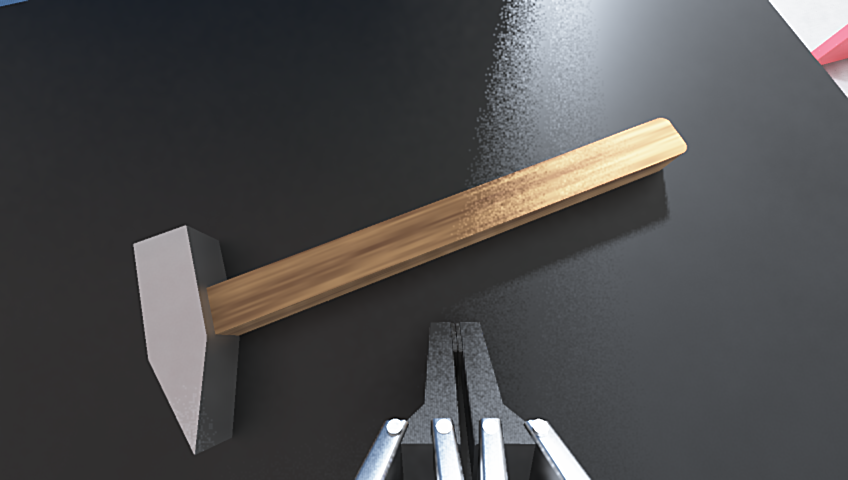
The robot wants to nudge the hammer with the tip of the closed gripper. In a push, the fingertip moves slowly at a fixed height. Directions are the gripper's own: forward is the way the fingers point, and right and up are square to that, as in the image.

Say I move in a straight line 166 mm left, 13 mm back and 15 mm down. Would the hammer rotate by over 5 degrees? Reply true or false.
true
